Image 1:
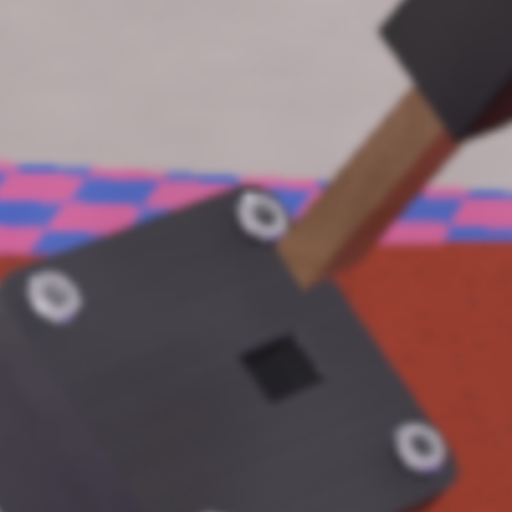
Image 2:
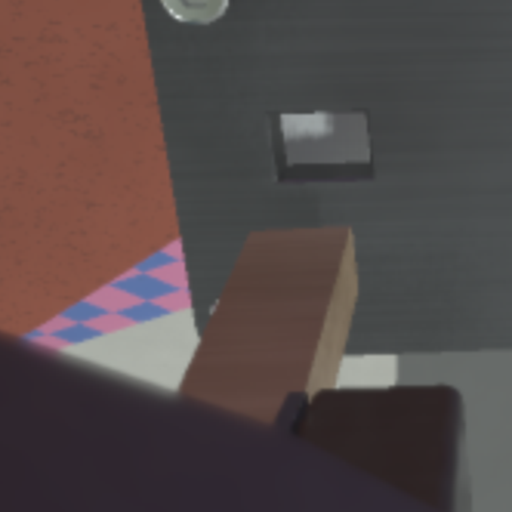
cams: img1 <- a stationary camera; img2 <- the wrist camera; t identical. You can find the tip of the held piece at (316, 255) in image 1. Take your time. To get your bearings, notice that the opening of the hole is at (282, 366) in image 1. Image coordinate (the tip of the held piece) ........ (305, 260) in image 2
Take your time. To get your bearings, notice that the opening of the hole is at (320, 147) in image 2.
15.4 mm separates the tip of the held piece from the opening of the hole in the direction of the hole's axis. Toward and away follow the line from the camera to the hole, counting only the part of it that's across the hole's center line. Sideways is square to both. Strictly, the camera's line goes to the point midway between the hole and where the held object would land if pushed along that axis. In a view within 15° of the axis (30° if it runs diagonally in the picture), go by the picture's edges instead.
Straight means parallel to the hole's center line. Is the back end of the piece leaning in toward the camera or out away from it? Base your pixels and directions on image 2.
toward

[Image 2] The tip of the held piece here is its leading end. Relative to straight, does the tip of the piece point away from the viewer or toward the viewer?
away

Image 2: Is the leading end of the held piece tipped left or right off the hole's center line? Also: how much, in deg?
left, 3°

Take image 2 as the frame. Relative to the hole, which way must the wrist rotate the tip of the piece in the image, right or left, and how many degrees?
Right, 3 degrees

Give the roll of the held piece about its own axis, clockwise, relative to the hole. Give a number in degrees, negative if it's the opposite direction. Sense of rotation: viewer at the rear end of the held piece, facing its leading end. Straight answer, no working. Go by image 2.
0

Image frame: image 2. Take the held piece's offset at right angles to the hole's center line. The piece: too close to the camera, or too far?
Too far

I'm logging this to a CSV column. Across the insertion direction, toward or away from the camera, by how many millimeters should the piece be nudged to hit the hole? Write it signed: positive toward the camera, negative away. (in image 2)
4.7
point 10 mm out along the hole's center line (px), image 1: (325, 320)
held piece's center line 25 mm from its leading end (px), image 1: (417, 139)
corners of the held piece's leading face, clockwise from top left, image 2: (250, 231), (351, 225), (358, 288), (259, 294)
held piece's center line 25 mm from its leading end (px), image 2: (262, 385)
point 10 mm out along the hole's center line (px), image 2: (301, 179)
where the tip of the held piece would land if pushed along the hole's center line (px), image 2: (334, 203)
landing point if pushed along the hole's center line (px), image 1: (250, 327)

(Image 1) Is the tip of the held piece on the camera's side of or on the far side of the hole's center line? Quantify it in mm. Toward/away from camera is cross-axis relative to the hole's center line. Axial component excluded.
far side, 1.2 mm

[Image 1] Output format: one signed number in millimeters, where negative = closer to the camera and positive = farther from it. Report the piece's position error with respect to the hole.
1.2
